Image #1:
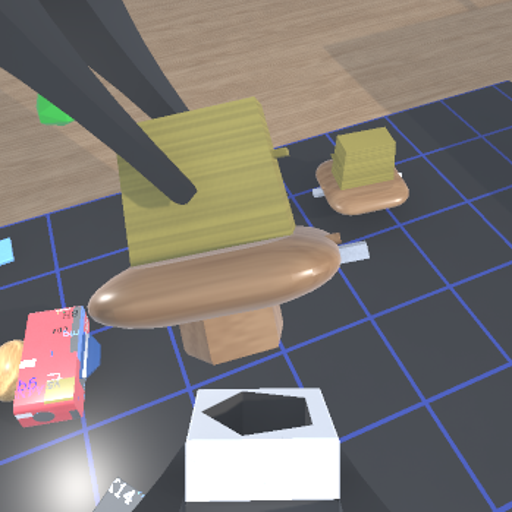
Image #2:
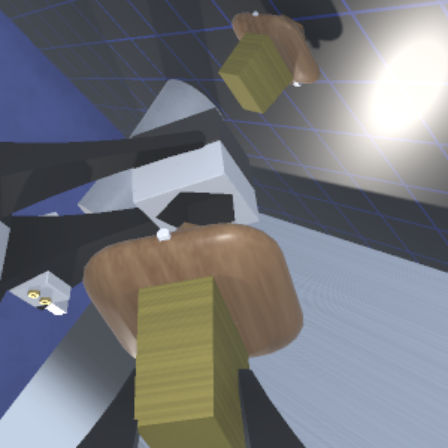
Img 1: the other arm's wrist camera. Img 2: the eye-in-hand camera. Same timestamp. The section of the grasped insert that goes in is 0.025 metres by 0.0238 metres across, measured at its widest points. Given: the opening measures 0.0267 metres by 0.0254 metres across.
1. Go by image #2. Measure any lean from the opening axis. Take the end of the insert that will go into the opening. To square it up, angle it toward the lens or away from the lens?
Toward the lens
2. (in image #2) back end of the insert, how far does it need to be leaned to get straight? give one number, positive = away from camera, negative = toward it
+11°
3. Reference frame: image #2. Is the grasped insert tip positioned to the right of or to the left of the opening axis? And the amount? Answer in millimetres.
2 mm left
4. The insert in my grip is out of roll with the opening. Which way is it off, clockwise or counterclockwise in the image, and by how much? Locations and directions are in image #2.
Clockwise, by 7°.
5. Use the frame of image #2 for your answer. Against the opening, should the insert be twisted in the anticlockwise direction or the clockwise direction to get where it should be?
anticlockwise
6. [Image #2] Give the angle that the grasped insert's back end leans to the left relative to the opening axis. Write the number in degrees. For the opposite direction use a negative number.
+4
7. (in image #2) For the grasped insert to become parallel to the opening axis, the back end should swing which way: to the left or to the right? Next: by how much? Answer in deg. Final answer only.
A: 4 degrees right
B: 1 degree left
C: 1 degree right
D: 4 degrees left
A
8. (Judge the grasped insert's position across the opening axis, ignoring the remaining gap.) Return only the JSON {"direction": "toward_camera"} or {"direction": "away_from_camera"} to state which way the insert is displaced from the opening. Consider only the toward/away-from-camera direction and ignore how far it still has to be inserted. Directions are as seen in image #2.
{"direction": "toward_camera"}
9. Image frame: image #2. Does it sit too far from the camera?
No.
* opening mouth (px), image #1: [260, 411]
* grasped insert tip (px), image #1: [238, 345]
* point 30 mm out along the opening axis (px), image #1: [260, 282]
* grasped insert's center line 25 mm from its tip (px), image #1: [217, 241]
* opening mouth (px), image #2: [198, 212]
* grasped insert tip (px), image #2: [197, 249]
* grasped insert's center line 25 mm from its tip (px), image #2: [196, 326]
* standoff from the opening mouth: 15 mm
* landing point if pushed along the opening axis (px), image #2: [193, 204]
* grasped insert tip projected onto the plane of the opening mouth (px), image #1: [238, 410]
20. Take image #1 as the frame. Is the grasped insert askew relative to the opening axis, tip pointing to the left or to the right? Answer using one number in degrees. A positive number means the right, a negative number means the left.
+12
